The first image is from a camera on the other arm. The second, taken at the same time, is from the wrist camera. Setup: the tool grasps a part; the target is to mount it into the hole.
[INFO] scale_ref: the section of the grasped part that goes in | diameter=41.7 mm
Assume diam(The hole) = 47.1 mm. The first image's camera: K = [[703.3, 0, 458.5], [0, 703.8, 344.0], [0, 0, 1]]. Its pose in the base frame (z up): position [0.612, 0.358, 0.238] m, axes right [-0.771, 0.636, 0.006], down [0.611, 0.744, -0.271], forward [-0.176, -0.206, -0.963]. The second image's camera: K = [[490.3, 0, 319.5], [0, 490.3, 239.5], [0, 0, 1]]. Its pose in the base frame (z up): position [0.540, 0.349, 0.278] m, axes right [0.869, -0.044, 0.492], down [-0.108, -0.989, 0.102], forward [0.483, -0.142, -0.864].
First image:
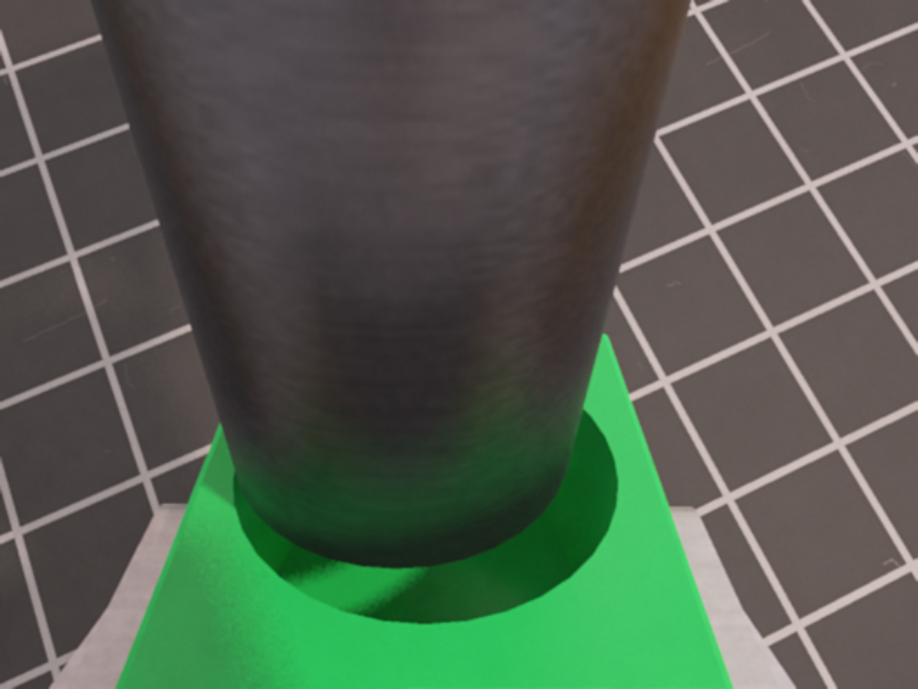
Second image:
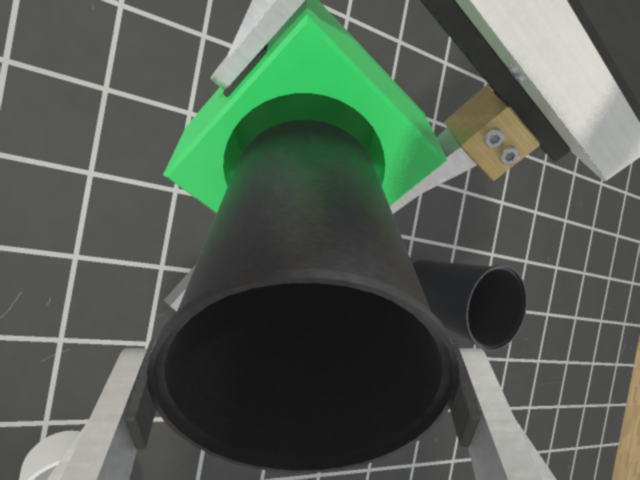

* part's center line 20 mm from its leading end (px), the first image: (402, 298)

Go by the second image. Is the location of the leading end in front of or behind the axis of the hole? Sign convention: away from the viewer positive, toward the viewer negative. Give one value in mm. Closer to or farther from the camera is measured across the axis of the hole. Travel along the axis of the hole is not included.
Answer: 4.2

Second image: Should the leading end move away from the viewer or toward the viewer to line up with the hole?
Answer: toward
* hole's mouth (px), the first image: (428, 456)
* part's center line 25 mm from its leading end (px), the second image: (305, 236)
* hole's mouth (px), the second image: (304, 171)
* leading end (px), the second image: (305, 186)
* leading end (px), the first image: (404, 434)
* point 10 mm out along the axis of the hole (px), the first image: (428, 393)
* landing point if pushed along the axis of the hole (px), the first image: (404, 441)
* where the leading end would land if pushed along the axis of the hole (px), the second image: (305, 184)
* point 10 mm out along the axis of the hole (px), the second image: (304, 189)
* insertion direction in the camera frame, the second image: [-0.02, -0.60, 0.80]
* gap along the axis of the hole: 1.2 mm

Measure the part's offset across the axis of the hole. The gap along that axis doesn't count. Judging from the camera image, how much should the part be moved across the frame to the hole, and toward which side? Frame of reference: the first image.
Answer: 3.0 mm toward the right

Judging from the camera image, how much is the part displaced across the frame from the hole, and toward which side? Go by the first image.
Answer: 3.0 mm toward the left

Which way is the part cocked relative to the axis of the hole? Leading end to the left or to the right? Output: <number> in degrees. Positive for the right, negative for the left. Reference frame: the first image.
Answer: 0.0
